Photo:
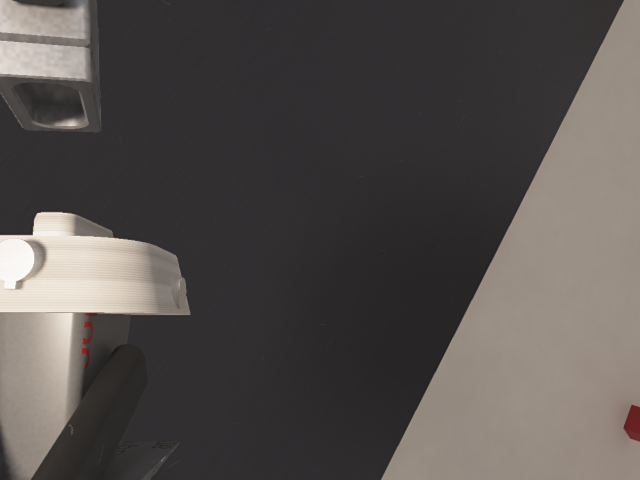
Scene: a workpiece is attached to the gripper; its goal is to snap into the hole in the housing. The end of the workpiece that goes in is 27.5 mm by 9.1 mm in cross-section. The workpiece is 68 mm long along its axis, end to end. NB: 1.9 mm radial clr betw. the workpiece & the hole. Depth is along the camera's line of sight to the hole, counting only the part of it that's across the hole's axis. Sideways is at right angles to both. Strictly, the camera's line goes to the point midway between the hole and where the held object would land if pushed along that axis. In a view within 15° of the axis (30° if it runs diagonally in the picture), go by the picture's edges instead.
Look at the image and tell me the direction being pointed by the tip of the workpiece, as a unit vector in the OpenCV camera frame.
[0.00, -0.99, 0.15]

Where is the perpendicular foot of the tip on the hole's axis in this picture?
(56, 225)

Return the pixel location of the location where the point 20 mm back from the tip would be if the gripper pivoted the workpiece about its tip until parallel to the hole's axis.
(80, 308)

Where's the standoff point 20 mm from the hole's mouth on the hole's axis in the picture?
(55, 189)

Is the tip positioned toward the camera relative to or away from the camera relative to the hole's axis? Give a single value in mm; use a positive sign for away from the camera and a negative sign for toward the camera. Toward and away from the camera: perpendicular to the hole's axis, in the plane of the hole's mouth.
-3.0

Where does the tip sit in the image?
(77, 223)

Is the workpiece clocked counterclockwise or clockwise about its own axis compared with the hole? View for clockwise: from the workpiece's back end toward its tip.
Counterclockwise

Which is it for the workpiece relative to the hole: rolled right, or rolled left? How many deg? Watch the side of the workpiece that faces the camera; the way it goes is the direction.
18 degrees left

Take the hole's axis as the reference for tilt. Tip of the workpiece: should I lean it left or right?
Left.

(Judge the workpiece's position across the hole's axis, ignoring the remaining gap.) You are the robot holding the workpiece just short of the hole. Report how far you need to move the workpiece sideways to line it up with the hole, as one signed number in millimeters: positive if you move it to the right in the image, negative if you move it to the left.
-4.6 mm

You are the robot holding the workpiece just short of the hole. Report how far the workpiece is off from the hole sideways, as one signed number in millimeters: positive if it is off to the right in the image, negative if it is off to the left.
+4.6 mm

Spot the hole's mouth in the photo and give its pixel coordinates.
(53, 108)

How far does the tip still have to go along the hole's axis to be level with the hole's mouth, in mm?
28.6 mm

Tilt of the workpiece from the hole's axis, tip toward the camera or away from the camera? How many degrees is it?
1 degree away

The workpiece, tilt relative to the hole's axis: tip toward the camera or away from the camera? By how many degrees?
1 degree away

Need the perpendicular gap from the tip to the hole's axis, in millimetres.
5.4
